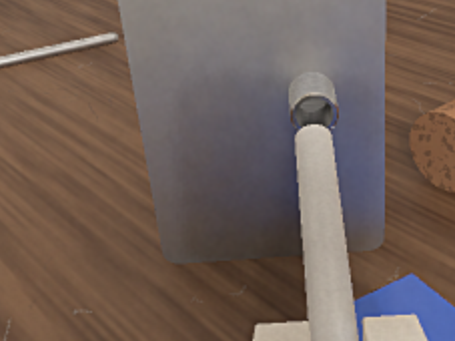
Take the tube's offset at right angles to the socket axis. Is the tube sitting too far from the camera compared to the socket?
Yes

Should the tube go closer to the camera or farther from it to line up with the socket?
Closer

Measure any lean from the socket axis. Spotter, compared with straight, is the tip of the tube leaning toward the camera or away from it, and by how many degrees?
Toward the camera, 11°

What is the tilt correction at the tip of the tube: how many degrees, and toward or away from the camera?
11° away from the camera

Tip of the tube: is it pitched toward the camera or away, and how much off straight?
Toward, 11°

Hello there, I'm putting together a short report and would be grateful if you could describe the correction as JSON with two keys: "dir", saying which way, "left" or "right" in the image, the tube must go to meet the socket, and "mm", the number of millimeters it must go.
{"dir": "right", "mm": 1.0}

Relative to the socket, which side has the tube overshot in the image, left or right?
Left

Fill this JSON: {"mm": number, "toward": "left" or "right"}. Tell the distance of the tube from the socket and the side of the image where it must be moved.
{"mm": 1.0, "toward": "right"}
